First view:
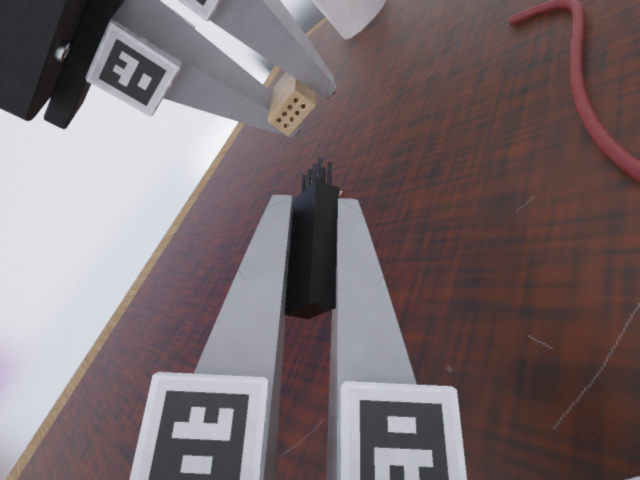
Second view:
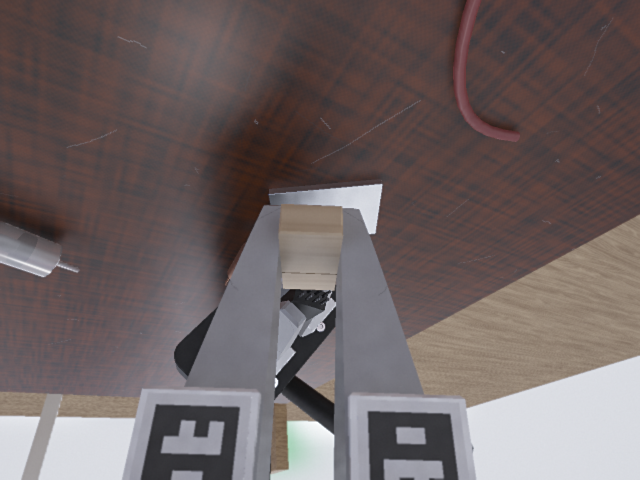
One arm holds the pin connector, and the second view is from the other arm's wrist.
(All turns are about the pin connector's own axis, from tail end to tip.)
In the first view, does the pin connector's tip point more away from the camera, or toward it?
away

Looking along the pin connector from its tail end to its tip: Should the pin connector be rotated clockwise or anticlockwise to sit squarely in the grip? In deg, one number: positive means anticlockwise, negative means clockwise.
28

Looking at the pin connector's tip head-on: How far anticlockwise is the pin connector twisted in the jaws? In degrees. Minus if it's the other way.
28

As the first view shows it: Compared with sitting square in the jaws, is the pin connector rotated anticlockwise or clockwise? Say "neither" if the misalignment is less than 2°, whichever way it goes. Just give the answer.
clockwise
